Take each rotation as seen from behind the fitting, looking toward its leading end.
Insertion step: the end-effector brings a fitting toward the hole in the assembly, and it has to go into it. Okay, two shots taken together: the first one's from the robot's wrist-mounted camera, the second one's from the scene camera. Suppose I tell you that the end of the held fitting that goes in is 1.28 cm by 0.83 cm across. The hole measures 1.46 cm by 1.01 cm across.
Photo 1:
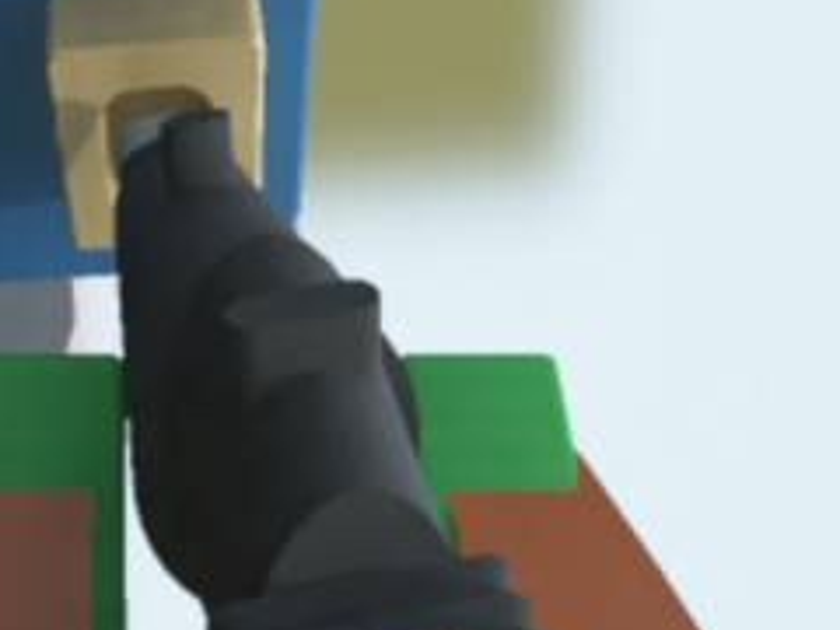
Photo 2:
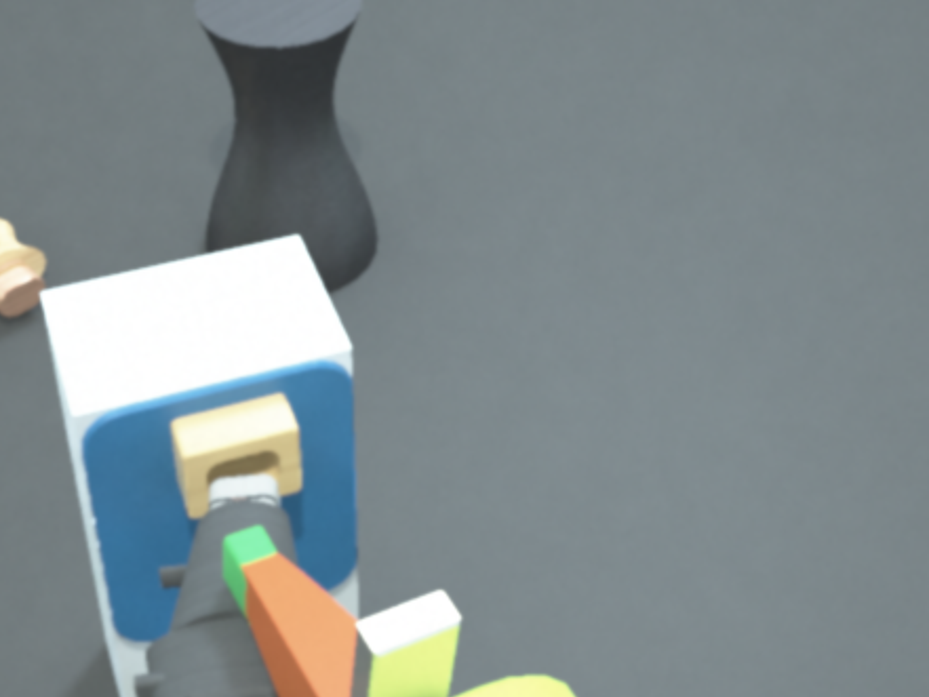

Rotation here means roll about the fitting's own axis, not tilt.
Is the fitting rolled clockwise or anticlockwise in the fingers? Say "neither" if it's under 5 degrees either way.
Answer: Anticlockwise

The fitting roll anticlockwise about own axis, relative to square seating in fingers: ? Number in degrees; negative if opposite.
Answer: +9
